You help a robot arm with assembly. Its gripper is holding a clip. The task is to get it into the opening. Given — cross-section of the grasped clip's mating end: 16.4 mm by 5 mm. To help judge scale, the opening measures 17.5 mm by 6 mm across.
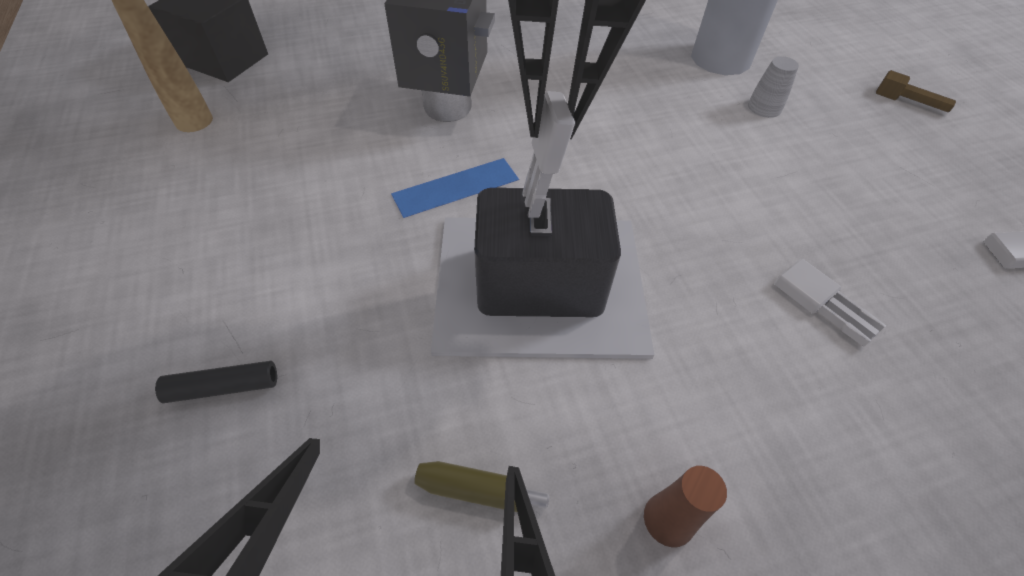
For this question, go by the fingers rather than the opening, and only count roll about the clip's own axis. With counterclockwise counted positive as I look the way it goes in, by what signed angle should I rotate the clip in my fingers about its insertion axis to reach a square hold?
-10°
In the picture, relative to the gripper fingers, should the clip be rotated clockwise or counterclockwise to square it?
It should be rotated clockwise.
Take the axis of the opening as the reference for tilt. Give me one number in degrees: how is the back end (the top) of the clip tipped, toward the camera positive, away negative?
-5°
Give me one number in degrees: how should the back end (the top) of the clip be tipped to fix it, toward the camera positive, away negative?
+5°
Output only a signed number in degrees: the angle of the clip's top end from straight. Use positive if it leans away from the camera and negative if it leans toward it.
5
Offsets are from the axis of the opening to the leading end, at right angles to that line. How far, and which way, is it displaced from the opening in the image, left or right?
5 mm left
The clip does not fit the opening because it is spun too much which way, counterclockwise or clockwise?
counterclockwise
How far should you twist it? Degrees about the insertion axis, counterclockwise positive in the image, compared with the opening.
-10
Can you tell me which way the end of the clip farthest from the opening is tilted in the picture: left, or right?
Right
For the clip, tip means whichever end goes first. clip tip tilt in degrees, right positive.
-10
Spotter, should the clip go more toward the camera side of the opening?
Yes
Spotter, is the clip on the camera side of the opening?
No
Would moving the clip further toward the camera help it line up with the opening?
Yes
